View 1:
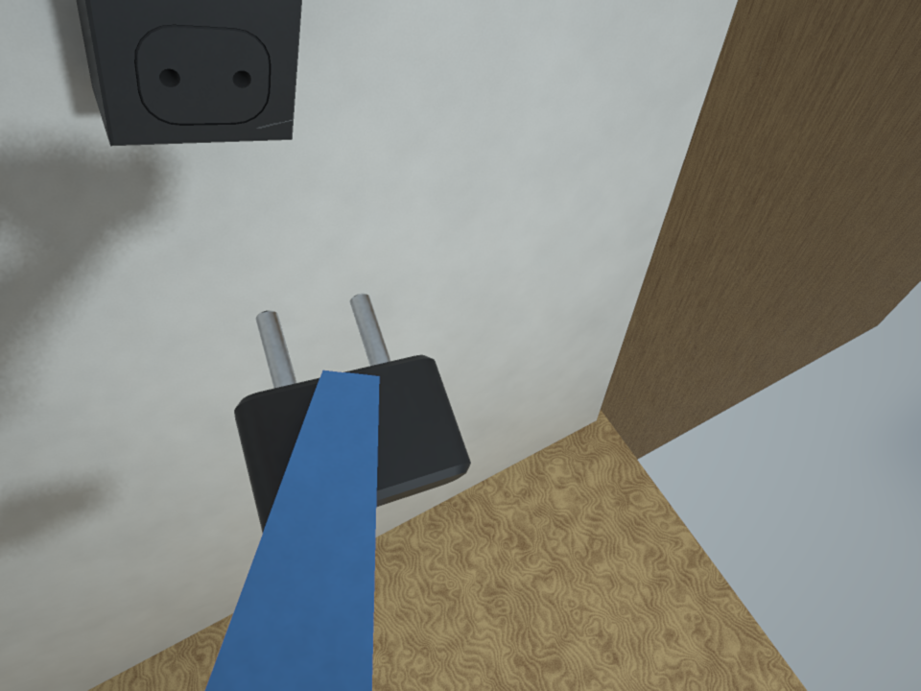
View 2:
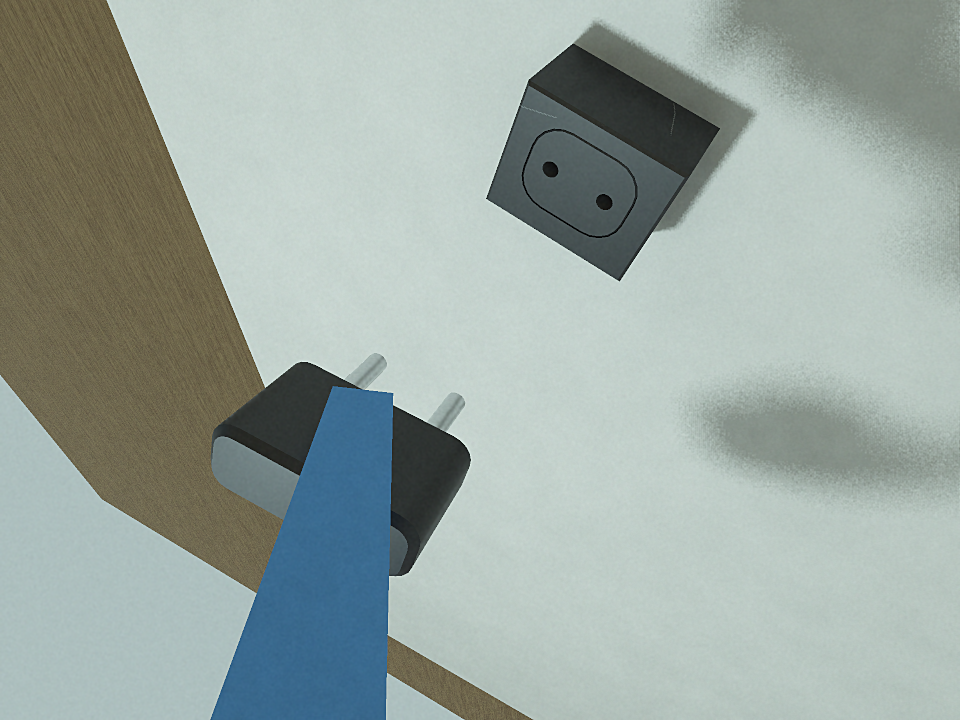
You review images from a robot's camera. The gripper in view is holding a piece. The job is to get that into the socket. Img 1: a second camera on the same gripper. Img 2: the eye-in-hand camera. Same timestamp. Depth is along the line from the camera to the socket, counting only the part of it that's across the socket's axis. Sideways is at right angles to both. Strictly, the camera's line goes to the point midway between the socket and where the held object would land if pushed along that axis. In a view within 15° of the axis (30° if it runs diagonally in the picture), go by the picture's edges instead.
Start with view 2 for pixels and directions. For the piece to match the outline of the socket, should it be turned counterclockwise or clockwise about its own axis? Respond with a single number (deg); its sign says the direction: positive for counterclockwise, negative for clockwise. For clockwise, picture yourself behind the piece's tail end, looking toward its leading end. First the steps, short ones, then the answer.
Across its leading end, its midline runs from (370, 356) to (465, 404)
Matched to the socket, that would run from (372, 352) to (463, 408)
So it's rolled about 6° counterclockwise
Final answer: -6

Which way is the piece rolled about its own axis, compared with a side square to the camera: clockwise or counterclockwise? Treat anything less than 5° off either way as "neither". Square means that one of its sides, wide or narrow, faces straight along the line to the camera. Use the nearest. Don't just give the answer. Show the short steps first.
Across its leading end, its midline runs from (370, 356) to (465, 404)
Square to the camera, that would run from (376, 344) to (458, 415)
So it's rolled about 19° counterclockwise
Final answer: counterclockwise

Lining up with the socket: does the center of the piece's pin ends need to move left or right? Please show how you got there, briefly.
Leading end at (417, 380), socket at (577, 185)
Gap along the axis ≈ 89.1 mm
Pushed straight in, it lands at (580, 187)
Its miss has a component of 3.6 px right
Scale that way ≈ 3.35 px/mm
Offset = 3.6 / 3.35 = 1.1 mm
Final answer: left

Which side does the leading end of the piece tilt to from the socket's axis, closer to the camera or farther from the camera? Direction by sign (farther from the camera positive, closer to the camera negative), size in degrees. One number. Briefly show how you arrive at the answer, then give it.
Leading end at (417, 380)
10 mm back along its center line: (396, 404)
If it were straight, that would be at (390, 412)
The difference has a component of 7.1 px closer to the camera
At about 2.43 px/mm, that's 7.1 / 2.43 = 2.9 mm
Its tail end leans asin(2.9 / 10) = 17° that way, so its leading end points farther from the camera
Final answer: 17
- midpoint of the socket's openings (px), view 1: (206, 78)
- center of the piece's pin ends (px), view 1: (314, 305)
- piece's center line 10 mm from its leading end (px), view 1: (327, 349)
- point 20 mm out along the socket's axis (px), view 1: (226, 118)
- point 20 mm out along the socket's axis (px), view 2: (549, 218)
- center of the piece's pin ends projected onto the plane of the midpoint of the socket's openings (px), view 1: (202, 78)
